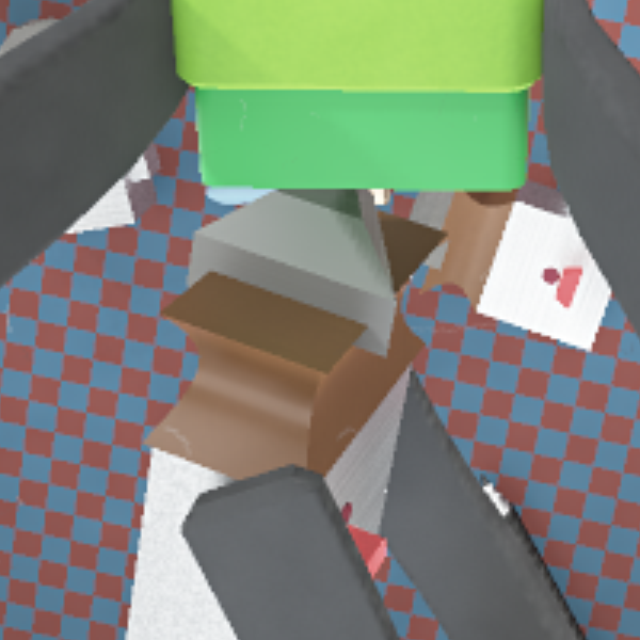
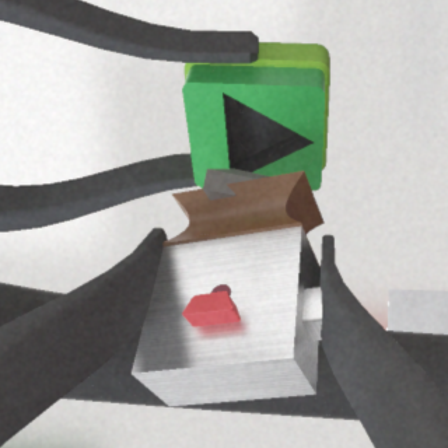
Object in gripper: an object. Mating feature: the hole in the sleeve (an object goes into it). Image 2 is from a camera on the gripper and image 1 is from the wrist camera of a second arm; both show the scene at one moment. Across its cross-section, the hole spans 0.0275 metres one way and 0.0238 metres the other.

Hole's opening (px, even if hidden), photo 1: (383, 111)
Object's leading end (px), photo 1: (330, 193)
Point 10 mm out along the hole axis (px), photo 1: (386, 193)
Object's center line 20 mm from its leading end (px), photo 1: (304, 346)
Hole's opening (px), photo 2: (256, 140)
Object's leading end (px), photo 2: (253, 181)
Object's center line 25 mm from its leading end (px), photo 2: (243, 256)
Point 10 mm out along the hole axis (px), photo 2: (253, 161)
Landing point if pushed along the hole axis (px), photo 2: (256, 160)
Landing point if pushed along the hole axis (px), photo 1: (326, 111)
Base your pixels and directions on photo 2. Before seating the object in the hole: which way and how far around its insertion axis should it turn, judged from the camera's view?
clockwise 17°
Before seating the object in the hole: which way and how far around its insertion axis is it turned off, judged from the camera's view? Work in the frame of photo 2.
counterclockwise 17°
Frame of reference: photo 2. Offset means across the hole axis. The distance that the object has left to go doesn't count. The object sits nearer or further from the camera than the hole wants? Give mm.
Further, 6 mm.
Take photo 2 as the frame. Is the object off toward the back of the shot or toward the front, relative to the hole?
Toward the back
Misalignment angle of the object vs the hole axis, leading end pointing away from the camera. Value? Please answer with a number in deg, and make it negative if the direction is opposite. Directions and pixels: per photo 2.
-11
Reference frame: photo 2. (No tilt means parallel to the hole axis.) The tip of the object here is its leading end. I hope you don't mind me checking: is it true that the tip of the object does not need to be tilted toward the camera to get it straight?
Yes
